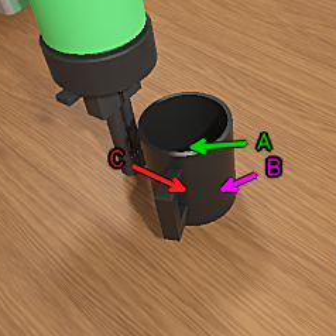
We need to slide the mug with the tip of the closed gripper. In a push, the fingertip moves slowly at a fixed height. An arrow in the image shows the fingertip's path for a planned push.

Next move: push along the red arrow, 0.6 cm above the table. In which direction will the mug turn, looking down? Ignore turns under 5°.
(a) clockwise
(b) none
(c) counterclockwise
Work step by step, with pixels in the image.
The push goes from (133, 166) to (182, 189).
In the image, it goes mostly right.
The center of mass is at (189, 170). Projected to the push's height, it's at (193, 193).
The push's line passes through the center of mass.
Pushing right, through the center of mass, slides it with almost no turn.
Answer: b
